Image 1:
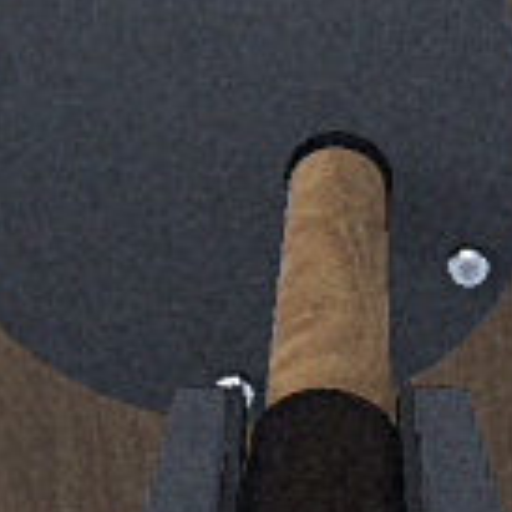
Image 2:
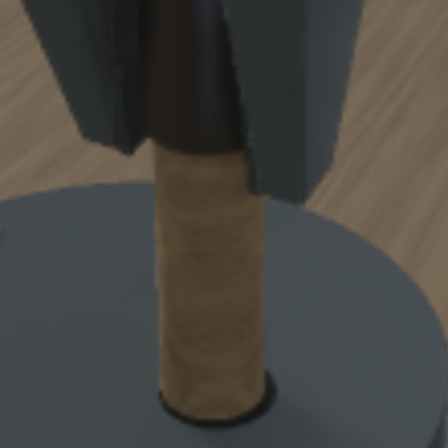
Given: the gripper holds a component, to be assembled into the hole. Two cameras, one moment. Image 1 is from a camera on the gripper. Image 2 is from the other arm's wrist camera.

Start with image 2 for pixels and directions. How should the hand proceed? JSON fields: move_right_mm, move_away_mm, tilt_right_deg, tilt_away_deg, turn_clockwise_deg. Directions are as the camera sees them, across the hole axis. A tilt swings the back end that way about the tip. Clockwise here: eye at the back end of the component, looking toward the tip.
{"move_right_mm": 0.6, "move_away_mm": 0.6, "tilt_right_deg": 0, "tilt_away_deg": 0, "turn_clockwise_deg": 0}
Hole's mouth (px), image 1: (338, 179)
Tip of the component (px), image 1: (336, 189)
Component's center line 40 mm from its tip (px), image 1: (326, 439)
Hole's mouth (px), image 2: (217, 390)
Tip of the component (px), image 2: (213, 386)
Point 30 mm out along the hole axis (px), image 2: (214, 206)
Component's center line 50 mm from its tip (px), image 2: (207, 62)
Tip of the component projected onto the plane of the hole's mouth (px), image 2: (213, 393)
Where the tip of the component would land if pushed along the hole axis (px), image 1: (337, 184)
